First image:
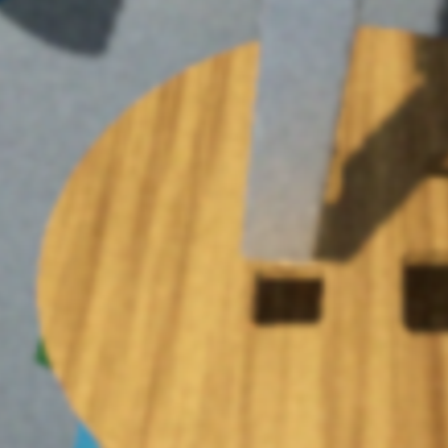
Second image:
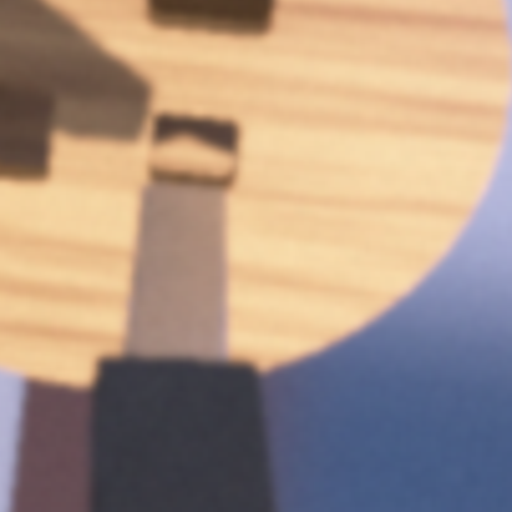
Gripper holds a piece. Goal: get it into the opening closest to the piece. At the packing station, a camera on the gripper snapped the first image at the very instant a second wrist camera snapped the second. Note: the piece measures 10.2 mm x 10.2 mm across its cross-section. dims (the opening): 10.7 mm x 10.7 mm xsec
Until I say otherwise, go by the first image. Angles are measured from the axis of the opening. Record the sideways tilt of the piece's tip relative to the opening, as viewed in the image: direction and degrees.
Left, 11°

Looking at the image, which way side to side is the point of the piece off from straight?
Left

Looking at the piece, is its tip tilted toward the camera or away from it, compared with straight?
away
